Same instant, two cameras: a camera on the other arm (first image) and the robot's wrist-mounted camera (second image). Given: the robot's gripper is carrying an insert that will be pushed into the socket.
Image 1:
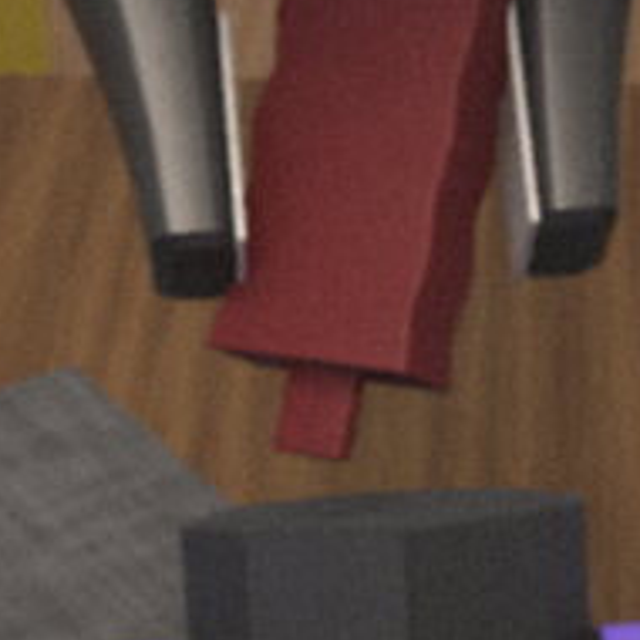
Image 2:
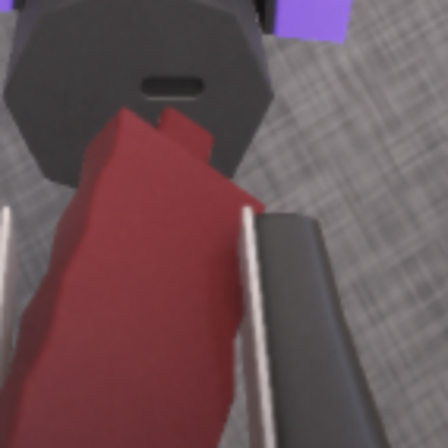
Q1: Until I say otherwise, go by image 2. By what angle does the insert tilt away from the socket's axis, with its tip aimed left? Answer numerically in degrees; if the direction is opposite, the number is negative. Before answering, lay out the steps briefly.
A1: Tip at (187, 125)
30 mm back along its center line: (104, 432)
If it were straight, that would be at (212, 408)
The difference has a component of 110.5 px left
At about 13.06 px/mm, that's 110.5 / 13.06 = 8.5 mm
Its rear end leans asin(8.5 / 30) = 16° that way, so its tip points right
=> -16
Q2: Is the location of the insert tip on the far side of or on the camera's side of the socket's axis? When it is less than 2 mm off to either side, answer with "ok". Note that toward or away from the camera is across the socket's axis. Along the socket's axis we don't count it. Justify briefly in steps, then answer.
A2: Image 2: tip at (187, 125), socket at (172, 88)
Image 1: tip at (310, 455), socket at (334, 513)
Let g be the gap along the axis, d the offset away from image 2's camera, and s the offset to the right in image 2
s ≈ 1.3 mm
In image 2 it looks 3.7 mm out along the axis: 0.61 g + 0.79 d - 0.01 s = 3.7
In image 1 it looks 4.4 mm out along the axis: 1.0 g + 0.09 d - 0.01 s = 4.4
Solving: g = 4.3 mm, d = 1.4 mm
=> ok
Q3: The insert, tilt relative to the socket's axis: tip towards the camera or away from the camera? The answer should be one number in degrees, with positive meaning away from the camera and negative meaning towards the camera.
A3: -7
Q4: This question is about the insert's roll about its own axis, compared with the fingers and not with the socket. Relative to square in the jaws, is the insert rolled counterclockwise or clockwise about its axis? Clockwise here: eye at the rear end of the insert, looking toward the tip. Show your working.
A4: Across its tip, its midline runs from (162, 108) to (212, 142)
Square in the fingers, that would run from (158, 119) to (216, 132)
So it's rolled about 31° clockwise
=> Clockwise
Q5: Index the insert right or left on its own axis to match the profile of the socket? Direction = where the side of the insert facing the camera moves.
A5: Left
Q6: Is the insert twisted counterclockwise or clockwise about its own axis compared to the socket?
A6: Clockwise
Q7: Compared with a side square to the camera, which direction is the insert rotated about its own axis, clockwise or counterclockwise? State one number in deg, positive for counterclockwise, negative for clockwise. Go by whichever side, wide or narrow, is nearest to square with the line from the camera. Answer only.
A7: -21
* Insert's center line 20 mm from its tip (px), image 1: (364, 194)
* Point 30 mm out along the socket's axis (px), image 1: (307, 104)
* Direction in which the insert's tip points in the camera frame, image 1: [-0.20, 0.98, -0.06]
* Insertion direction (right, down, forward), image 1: [0.06, 0.99, 0.11]
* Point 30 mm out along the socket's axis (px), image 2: (189, 341)
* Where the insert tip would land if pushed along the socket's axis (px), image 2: (184, 98)
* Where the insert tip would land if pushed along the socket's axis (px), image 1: (314, 512)
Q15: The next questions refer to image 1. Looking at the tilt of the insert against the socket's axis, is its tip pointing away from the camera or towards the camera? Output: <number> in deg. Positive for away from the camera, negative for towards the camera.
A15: -9
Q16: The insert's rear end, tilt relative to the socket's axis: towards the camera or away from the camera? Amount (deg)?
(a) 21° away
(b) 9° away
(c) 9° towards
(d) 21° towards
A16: b
